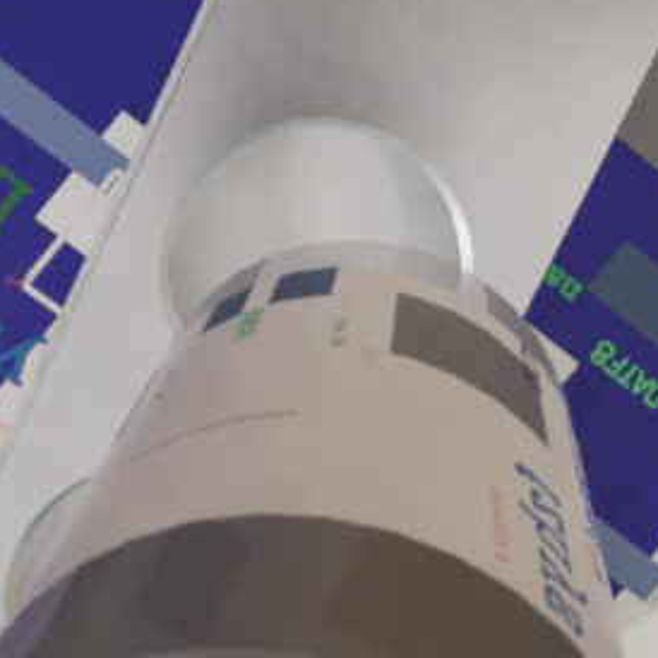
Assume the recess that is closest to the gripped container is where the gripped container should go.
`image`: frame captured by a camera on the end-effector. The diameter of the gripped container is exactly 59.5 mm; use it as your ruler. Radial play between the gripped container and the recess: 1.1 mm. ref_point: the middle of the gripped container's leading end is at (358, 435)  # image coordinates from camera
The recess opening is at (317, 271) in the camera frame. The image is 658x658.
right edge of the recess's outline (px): (461, 248)
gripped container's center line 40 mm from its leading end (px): (330, 612)
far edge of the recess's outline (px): (338, 408)
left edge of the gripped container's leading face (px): (170, 453)
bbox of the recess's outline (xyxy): [168, 127, 462, 410]
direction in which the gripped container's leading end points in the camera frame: [0.08, -0.17, 0.98]
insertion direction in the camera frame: [-0.08, -0.15, 0.98]
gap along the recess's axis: 76.4 mm
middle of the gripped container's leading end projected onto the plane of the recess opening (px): (329, 266)
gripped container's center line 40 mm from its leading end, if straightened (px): (388, 607)
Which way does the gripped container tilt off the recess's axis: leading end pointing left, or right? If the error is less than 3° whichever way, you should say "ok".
right
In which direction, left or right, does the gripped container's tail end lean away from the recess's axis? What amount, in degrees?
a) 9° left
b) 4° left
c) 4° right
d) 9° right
a
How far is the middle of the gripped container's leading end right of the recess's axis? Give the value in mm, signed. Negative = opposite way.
2.8
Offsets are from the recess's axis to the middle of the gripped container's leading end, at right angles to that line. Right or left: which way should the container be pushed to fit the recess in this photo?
It should be pushed to the left.
